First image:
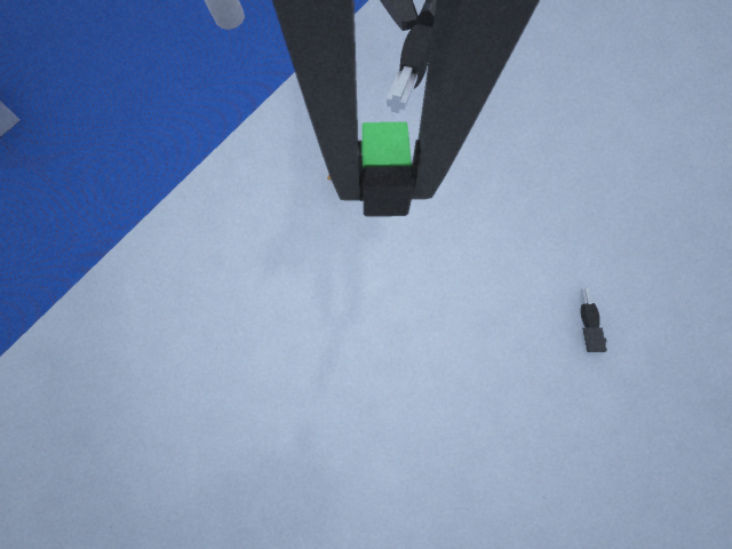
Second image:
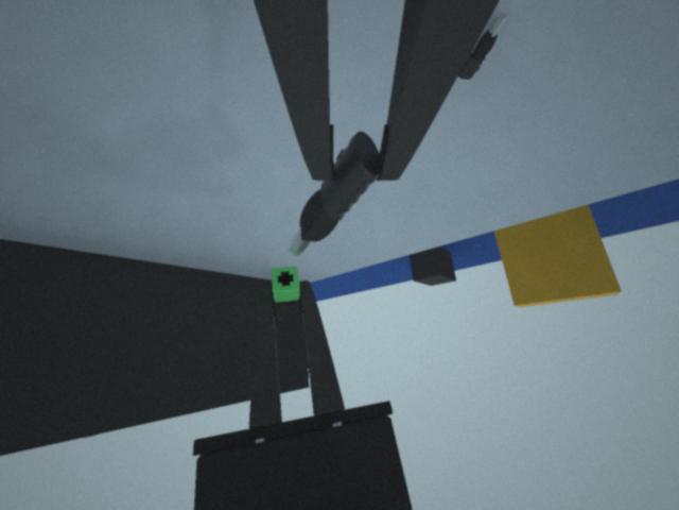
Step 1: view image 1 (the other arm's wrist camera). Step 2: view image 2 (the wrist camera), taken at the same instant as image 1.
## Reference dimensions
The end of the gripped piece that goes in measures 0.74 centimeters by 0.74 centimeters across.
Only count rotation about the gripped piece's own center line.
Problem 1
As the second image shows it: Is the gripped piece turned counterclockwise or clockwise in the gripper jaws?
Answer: Counterclockwise
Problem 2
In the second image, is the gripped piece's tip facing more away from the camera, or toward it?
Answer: Away
